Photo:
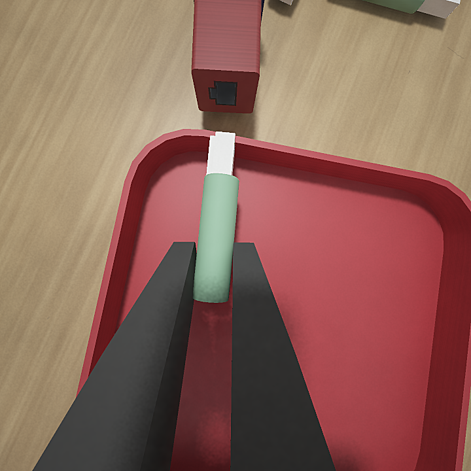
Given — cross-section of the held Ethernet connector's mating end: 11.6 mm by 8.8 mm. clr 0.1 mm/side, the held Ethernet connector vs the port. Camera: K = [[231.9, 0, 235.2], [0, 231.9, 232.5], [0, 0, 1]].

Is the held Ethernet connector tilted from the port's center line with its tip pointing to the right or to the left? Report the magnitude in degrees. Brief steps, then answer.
Tip at (226, 139)
50 mm back along its center line: (213, 278)
If it were straight, that would be at (221, 278)
The difference has a component of 8.4 px to the left
At about 2.87 px/mm, that's 8.4 / 2.87 = 2.9 mm
Its back end leans asin(2.9 / 50) = 3° that way, so its tip points to the right
Final answer: Right, 3°

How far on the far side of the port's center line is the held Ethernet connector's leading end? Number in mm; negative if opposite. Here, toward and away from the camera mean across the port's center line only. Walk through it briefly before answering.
Tip at (226, 139), port at (225, 94)
Gap along the axis ≈ 17.7 mm
Pushed straight in, it lands at (227, 93)
Its miss has a component of 1.0 px nearer to the camera
Scale that way ≈ 1.8 px/mm
Offset = 1.0 / 1.8 = 0.6 mm
Final answer: -0.6
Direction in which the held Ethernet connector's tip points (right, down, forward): [0.09, -0.99, 0.07]
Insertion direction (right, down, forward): [0.03, -1.00, 0.07]
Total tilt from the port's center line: 3°
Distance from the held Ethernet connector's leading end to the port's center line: 0.9 mm
